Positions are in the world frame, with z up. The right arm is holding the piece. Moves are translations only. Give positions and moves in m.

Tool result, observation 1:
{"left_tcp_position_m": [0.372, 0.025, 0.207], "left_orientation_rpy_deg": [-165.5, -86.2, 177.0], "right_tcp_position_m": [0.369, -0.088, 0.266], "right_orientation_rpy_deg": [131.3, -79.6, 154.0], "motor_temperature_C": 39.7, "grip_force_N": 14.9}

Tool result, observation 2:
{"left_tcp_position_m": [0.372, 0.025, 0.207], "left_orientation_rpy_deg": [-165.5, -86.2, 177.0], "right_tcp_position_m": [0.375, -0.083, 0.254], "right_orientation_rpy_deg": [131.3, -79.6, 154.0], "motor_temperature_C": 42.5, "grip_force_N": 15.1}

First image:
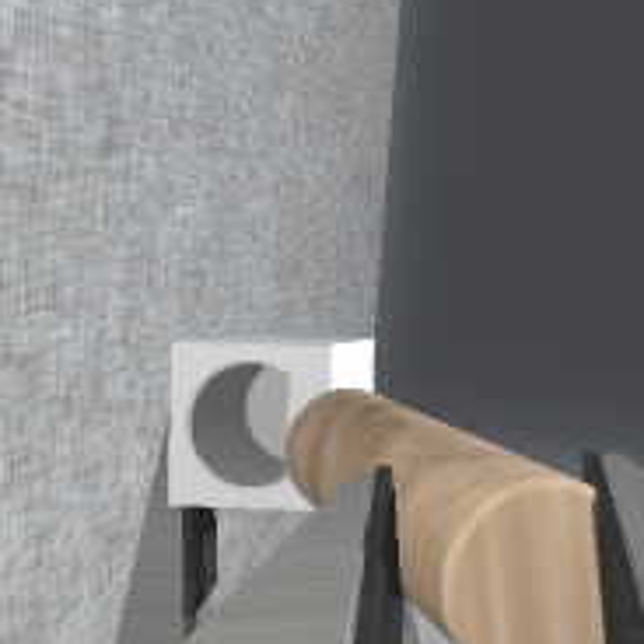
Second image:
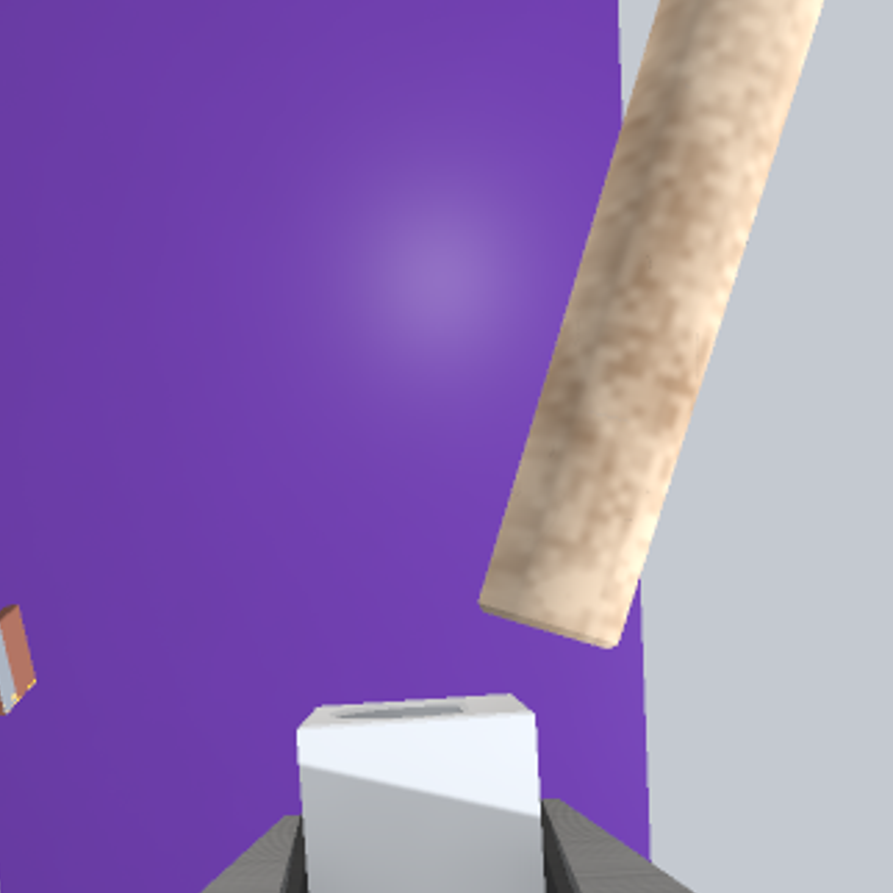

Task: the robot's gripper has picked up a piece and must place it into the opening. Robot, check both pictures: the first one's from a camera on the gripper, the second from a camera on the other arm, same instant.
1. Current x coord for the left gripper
0.372 m
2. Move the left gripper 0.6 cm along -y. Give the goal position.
[0.372, 0.019, 0.207]
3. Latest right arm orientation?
[131.3, -79.6, 154.0]
